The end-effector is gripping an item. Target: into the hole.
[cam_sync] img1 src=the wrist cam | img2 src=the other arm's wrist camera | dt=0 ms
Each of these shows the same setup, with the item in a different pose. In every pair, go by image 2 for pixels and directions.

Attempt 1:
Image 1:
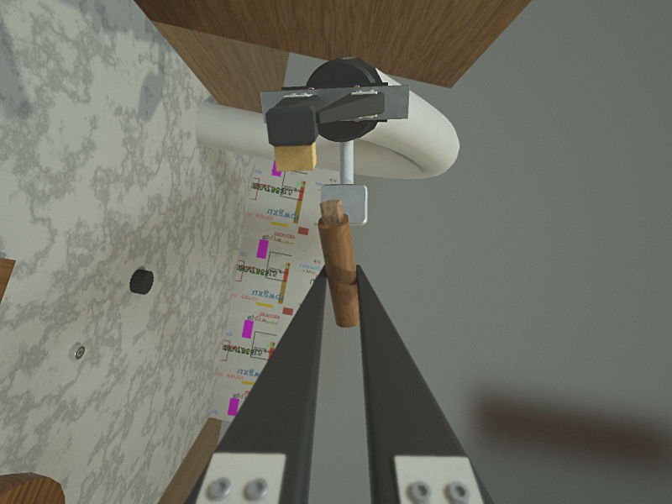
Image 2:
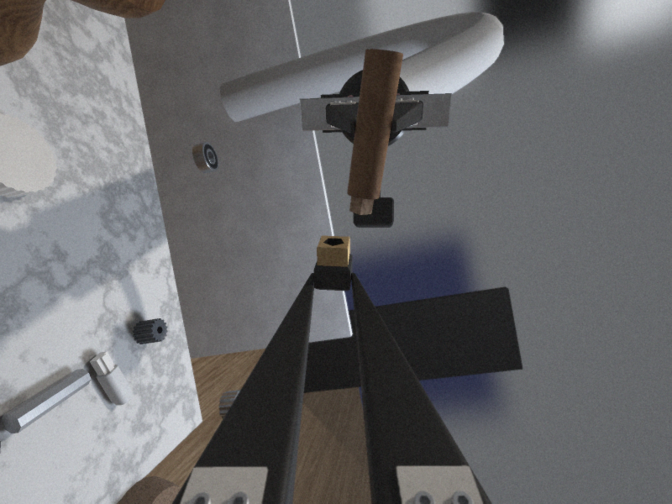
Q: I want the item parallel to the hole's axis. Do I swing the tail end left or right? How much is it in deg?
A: 6° left
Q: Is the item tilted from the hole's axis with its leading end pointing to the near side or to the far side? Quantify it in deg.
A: 0°
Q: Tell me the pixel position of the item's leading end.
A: (360,211)
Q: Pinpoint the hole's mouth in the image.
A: (333,241)
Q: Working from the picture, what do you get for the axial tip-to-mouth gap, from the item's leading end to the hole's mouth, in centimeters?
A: 1.8

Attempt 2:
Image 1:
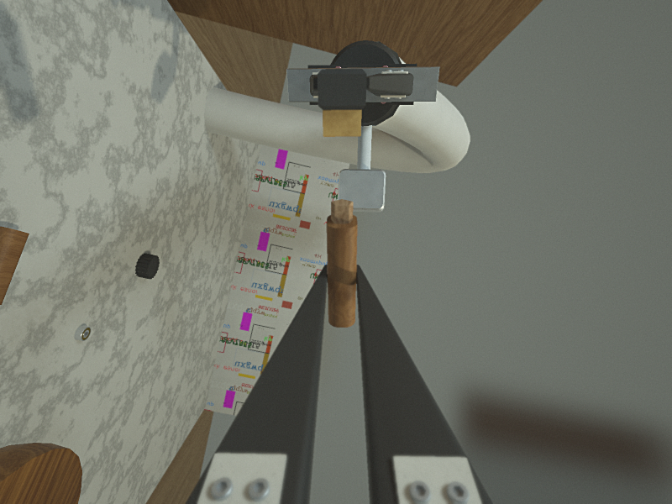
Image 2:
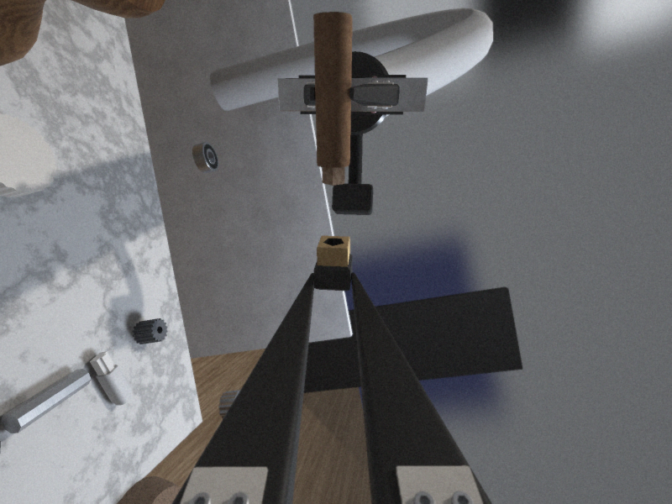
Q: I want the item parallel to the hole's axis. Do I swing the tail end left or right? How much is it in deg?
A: 0°
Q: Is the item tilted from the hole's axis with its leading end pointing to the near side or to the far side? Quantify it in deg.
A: 0°
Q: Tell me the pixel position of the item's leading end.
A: (333,182)
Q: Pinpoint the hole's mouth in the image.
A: (333,241)
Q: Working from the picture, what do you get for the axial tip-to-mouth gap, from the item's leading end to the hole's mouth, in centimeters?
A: 3.0

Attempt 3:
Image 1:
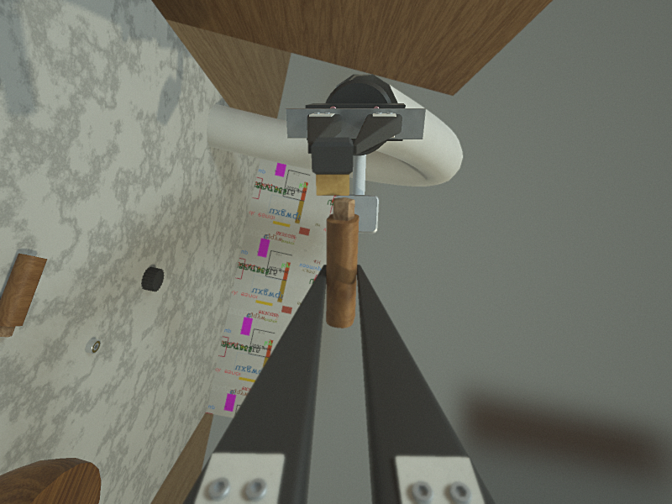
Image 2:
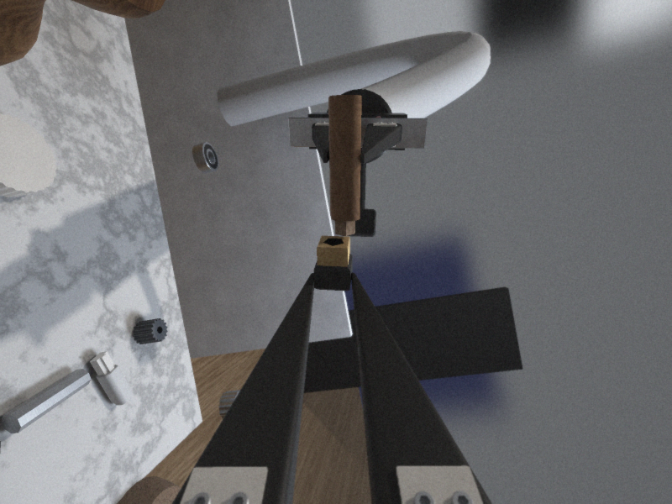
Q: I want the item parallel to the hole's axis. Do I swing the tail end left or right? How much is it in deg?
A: 1° right
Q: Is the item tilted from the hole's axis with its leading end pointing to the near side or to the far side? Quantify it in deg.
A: 5° to the near side
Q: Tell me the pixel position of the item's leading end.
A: (344,233)
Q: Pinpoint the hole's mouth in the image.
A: (333,241)
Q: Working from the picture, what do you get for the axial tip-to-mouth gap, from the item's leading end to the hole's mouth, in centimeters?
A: 0.2

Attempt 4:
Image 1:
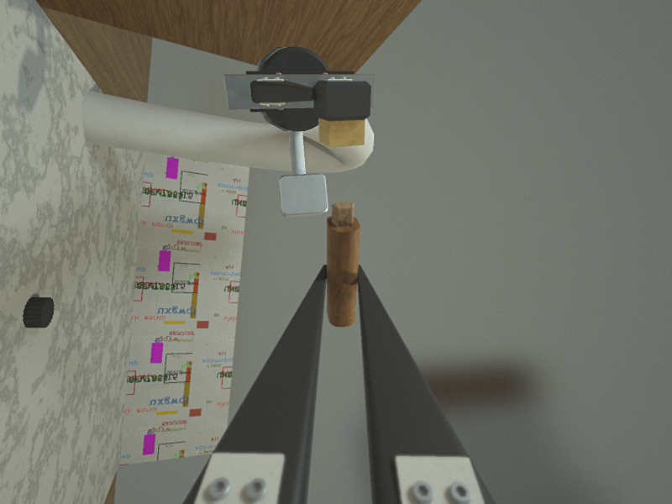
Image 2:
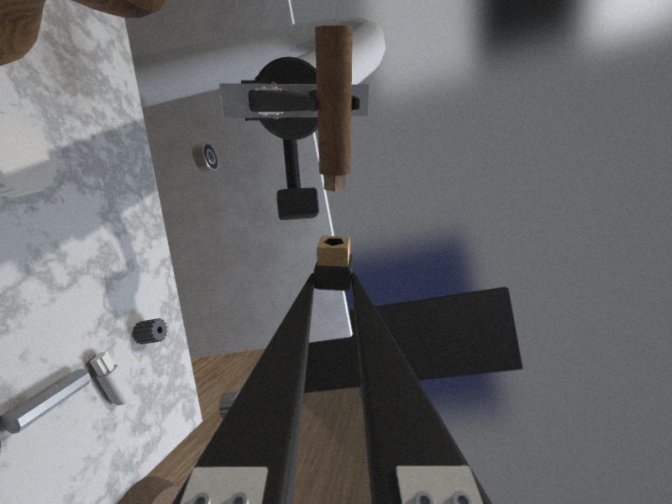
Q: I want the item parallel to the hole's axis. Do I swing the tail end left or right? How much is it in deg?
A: 0°
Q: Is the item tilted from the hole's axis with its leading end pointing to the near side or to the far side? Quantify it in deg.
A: 3° to the far side
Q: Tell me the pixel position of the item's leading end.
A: (334,188)
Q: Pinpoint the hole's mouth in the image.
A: (333,241)
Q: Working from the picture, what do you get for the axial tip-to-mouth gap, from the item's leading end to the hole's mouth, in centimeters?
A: 2.6

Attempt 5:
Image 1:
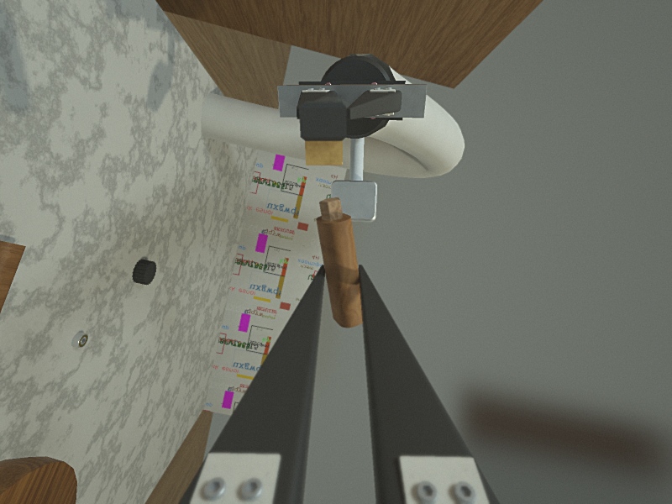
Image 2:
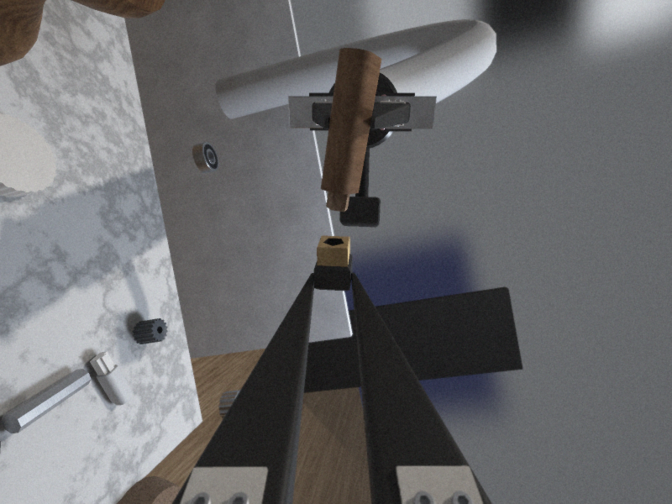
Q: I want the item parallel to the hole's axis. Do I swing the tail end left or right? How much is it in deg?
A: 9° left
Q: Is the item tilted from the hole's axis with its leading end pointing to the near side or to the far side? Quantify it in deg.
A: 5° to the near side
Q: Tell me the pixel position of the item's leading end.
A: (337,209)
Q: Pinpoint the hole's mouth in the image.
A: (333,241)
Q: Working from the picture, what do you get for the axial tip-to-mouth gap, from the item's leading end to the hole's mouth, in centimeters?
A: 1.9
